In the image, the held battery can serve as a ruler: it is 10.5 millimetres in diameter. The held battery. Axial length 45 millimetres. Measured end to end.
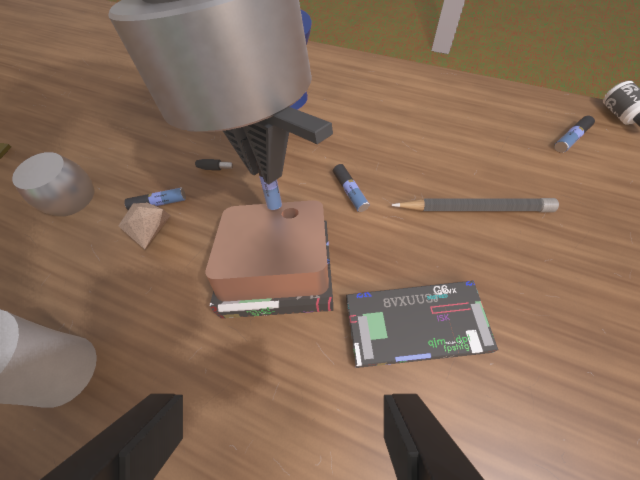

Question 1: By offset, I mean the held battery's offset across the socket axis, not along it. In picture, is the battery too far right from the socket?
No

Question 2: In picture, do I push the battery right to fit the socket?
Yes

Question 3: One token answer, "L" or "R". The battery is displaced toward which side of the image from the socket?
L

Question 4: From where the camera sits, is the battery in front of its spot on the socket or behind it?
behind

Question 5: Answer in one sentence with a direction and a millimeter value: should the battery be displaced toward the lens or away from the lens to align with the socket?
It should be displaced 7 mm toward the lens.
